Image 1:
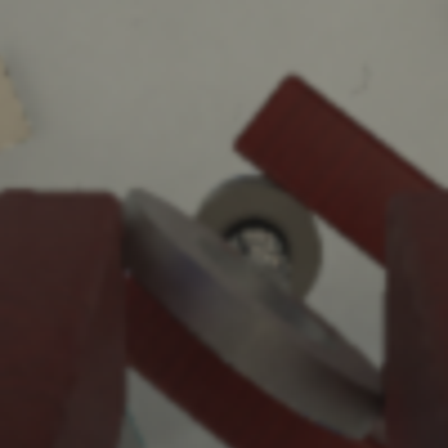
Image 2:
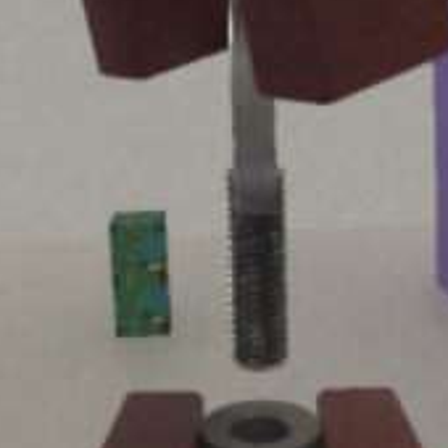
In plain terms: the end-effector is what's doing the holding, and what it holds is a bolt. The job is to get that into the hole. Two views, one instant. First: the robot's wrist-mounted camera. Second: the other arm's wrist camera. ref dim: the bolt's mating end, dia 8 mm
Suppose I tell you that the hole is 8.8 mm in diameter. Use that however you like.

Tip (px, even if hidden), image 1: (253, 263)
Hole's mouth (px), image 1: (253, 253)
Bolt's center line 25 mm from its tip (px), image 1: (250, 294)
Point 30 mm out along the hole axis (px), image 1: (253, 287)
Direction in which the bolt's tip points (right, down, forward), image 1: [0.09, 0.13, 0.99]
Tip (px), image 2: (259, 360)
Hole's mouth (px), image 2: (260, 426)
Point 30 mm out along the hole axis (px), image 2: (257, 218)
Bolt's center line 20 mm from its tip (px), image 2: (256, 218)
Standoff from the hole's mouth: 10 mm
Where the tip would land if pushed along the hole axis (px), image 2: (260, 425)
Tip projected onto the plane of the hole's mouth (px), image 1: (253, 253)

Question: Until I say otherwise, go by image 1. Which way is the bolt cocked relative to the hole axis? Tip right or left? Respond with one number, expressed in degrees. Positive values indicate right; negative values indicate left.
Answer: 1
